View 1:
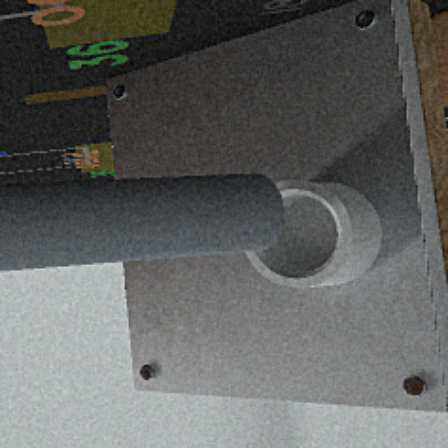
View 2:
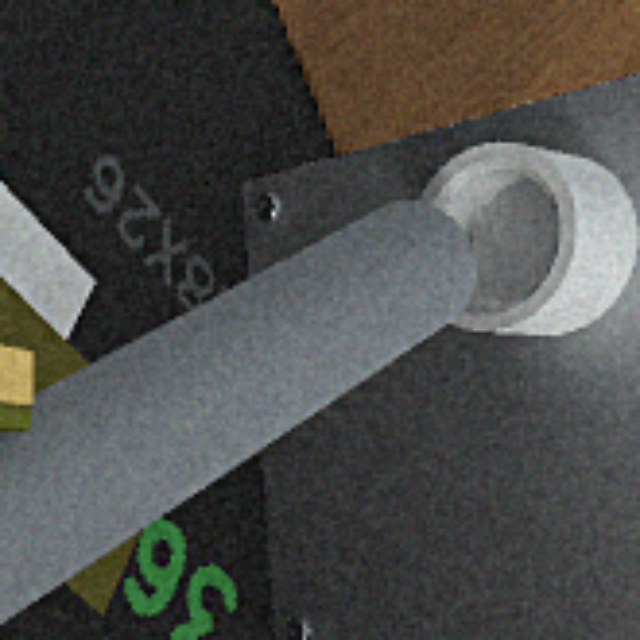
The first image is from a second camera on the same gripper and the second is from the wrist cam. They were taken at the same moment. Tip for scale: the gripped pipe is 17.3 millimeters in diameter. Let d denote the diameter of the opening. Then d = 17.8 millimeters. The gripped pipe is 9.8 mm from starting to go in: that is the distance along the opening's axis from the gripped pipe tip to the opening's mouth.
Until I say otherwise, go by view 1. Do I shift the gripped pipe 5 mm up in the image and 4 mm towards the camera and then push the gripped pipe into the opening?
No. That move goes the wrong way. Swing the gripped pipe's tail end 4° up in the image and 21° towards the camera, pivoting on its tip. Shift the gripped pipe 5 mm down in the image and 4 mm towards the camera. Then slide it straight in.
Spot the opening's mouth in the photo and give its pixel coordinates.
(294, 233)
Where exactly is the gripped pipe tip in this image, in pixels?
(255, 211)
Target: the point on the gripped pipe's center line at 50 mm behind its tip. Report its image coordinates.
(53, 224)
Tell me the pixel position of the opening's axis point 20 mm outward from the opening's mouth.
(249, 233)
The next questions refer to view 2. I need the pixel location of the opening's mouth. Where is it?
(489, 237)
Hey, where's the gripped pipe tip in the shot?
(414, 265)
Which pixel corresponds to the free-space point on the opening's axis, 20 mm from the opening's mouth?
(400, 224)
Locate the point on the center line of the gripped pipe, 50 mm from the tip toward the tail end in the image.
(187, 403)
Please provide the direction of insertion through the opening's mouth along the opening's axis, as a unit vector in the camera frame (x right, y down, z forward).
[0.74, -0.05, 0.67]
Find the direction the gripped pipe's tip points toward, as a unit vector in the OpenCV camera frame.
[0.65, -0.40, 0.65]
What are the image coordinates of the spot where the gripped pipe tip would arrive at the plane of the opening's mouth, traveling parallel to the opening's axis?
(456, 270)
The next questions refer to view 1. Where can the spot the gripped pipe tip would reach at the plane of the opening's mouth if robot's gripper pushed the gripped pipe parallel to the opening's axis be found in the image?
(276, 212)
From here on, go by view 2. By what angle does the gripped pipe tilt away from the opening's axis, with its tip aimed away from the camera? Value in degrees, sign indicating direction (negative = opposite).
8
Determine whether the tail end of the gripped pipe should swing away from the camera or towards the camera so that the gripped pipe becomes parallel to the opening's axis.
Away
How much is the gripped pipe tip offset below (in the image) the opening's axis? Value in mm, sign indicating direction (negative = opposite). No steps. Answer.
5
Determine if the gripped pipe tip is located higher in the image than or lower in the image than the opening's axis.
Lower
